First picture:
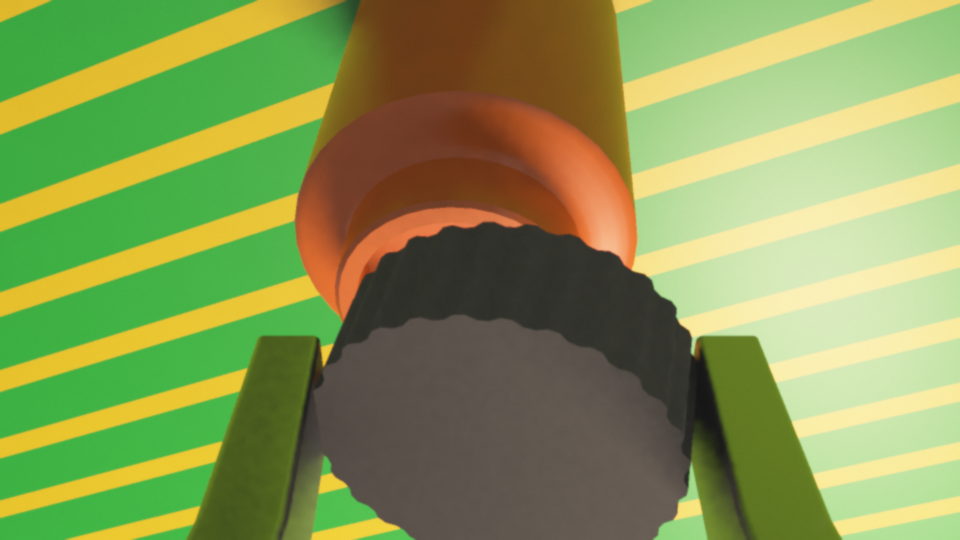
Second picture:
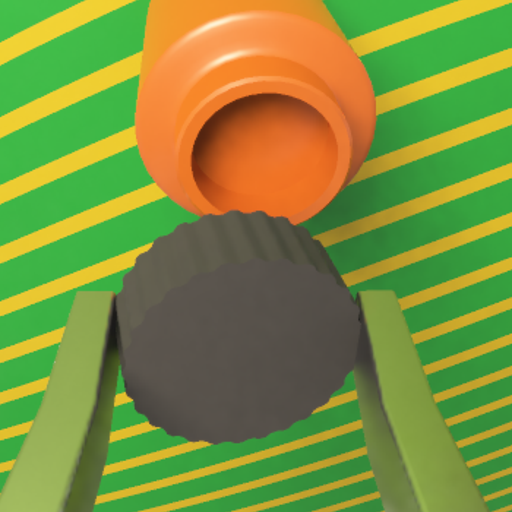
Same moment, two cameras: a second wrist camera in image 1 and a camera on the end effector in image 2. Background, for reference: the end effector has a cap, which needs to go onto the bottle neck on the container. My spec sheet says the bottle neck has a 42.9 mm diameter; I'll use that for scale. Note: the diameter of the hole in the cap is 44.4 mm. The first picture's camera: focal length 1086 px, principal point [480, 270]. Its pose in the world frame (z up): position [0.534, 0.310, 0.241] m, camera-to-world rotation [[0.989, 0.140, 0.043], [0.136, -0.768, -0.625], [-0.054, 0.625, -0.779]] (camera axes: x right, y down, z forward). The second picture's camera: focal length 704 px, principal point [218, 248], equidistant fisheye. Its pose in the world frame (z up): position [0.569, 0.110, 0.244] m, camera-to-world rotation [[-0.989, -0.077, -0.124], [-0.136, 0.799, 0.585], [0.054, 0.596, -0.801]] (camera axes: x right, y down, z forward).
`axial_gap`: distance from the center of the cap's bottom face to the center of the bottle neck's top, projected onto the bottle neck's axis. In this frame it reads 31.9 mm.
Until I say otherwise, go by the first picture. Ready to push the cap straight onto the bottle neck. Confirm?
Not yet. Tilt the cap's back end 8° right and 3° closer to the camera, pivoting on its leading end. Move the cap 9.9 mm left and 18.4 mm farther from the camera. Then push it straight on.
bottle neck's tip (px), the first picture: [458, 305]
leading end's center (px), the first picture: [518, 360]
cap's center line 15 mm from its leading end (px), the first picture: [498, 443]
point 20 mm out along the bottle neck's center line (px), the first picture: [449, 388]
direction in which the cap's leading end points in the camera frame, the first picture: [0.20, -0.65, 0.73]
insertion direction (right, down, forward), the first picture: [0.05, -0.62, 0.78]
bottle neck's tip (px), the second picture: [265, 160]
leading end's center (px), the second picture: [227, 308]
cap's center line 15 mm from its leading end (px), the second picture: [243, 354]
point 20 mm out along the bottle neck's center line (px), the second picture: [275, 206]
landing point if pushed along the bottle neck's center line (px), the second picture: [219, 223]
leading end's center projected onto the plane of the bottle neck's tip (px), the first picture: [524, 223]
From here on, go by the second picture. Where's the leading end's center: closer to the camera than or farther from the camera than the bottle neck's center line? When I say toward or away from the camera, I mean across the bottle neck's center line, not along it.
farther
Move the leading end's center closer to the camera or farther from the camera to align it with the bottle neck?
closer
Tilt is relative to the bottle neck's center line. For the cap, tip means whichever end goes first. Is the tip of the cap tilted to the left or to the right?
The tip is tilted to the left.
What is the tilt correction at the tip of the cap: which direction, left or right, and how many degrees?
Right, 9°
